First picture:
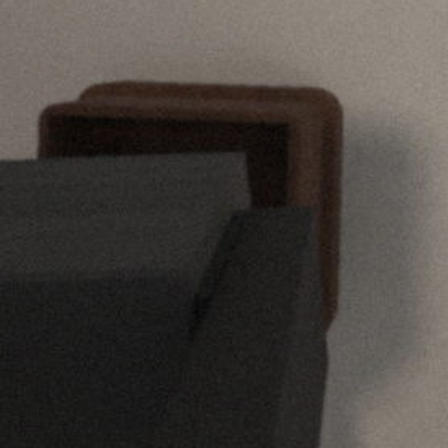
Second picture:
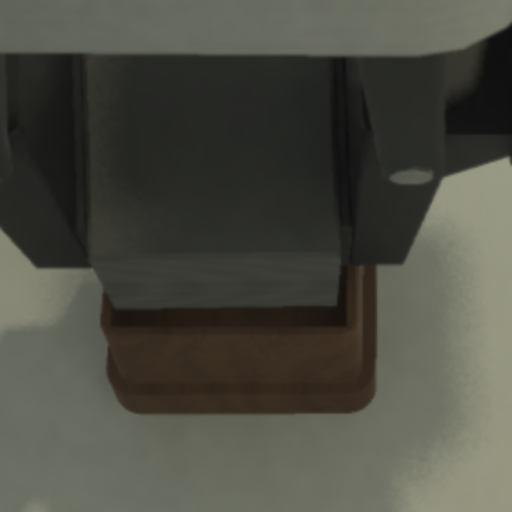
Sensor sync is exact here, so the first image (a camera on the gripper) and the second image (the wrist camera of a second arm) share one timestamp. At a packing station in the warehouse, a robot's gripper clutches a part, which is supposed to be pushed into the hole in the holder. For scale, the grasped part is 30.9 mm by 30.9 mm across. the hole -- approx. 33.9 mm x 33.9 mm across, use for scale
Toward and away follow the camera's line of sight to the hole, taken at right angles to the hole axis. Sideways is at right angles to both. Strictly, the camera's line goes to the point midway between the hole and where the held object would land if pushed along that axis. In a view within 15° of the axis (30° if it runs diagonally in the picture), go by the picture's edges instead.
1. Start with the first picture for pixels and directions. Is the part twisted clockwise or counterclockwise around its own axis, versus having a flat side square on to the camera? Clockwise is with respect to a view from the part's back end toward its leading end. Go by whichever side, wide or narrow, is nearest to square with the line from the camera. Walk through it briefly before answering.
Across its leading end, its midline runs from x=22, y=264 to x=253, y=254
Square to the camera, that would run from x=29, y=207 to x=241, y=307
So it's rolled about 34° counterclockwise
So: Counterclockwise
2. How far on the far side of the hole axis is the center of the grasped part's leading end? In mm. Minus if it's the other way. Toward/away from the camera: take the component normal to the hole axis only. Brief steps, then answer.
The first picture: leading end at x=138, y=259, hole at x=165, y=238
The second picture: leading end at x=223, y=201, hole at x=233, y=227
Let g be the gap along the axis, d the offset away from the first picture's camera, and s the offset downward in the first picture
s ≈ 0.5 mm
In the first picture it looks 4.1 mm out along the axis: 0.44 g + 0.9 d = 4.1
In the second picture it looks 3.7 mm out along the axis: 0.57 g - 0.29 d - 0.77 s = 3.7
Solving: g = 7.6 mm, d = 0.8 mm
So: 0.8
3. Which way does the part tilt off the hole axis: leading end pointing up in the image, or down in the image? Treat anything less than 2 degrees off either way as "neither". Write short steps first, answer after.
Leading end at x=138, y=259
20 mm back along its center line: x=77, y=361
If it were straight, that would be at x=57, y=310
The difference has a component of 54.5 px down in the image
At about 9.16 px/mm, that's 54.5 / 9.16 = 5.9 mm
Its back end leans asin(5.9 / 20) = 17° that way, so its leading end points up in the image
So: Up
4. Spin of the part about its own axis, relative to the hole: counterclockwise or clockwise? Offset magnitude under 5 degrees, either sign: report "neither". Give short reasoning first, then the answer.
Across its leading end, its midline runs from x=22, y=264 to x=253, y=254
Matched to the hole, that would run from x=21, y=259 to x=254, y=259
So it's rolled about 3° counterclockwise
So: neither
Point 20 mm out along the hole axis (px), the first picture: x=96, y=281
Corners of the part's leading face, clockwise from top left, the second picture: x=114, y=100, x=323, y=100, x=332, y=302, x=120, y=305
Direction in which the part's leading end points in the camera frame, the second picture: [-0.13, 0.07, 0.99]
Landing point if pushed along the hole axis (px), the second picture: x=230, y=232
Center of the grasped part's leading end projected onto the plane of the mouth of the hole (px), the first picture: x=162, y=244
